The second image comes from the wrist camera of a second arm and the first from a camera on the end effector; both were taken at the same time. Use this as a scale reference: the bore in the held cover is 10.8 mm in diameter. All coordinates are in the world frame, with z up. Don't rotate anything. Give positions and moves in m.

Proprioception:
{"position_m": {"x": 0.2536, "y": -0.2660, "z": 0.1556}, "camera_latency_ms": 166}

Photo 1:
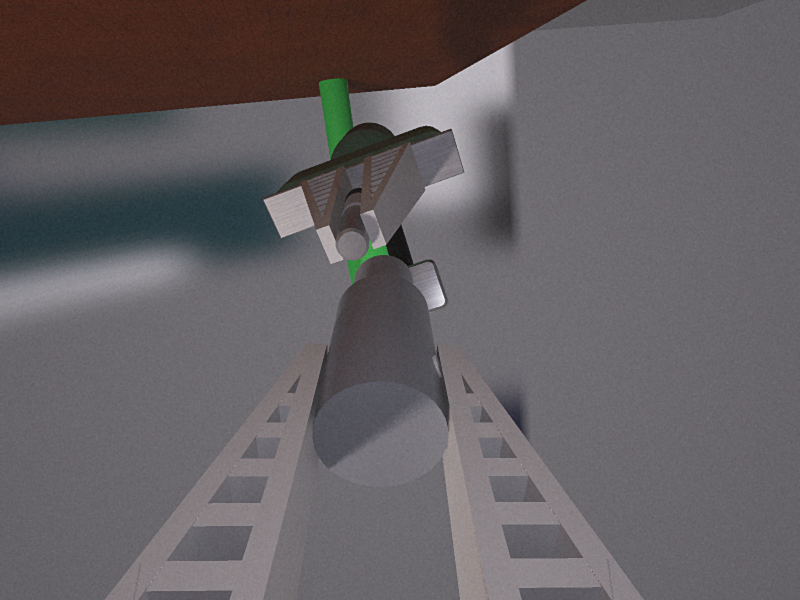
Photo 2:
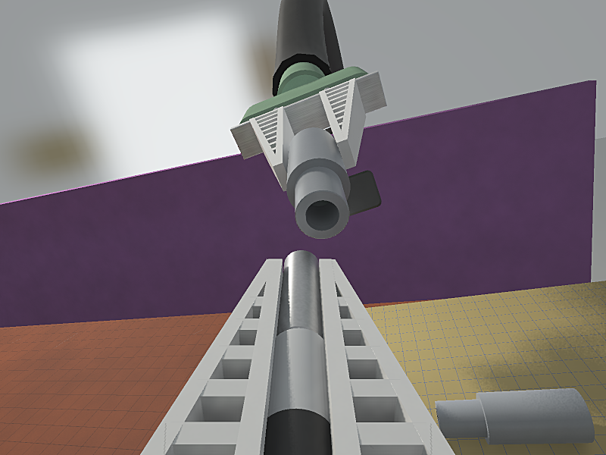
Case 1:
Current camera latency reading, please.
166 ms

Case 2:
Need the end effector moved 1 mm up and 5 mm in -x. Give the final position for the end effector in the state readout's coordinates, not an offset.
{"x": 0.2486, "y": -0.2660, "z": 0.1566}
